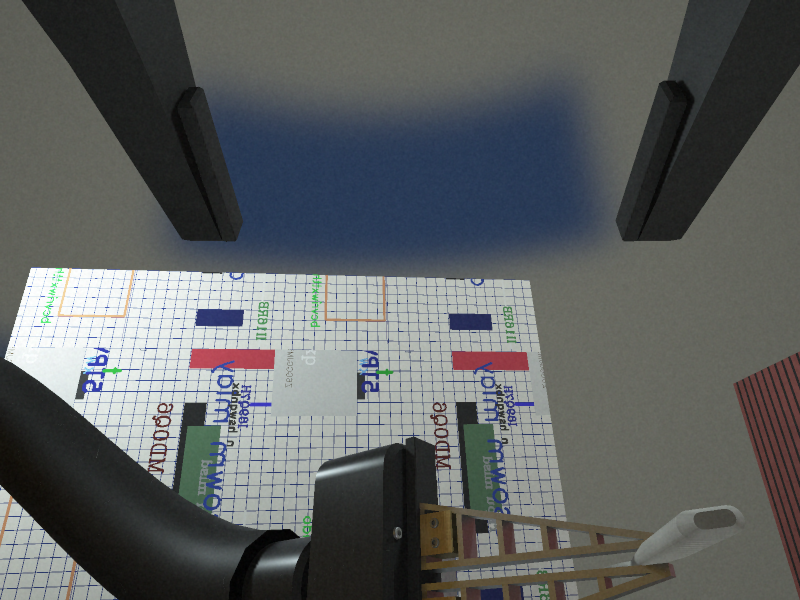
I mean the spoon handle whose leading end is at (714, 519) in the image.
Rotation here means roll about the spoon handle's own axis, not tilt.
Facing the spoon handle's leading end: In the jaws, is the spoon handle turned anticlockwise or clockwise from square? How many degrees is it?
4.8 degrees anticlockwise

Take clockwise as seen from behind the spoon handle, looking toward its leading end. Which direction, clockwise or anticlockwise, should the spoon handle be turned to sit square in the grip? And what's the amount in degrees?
4.8 degrees anticlockwise
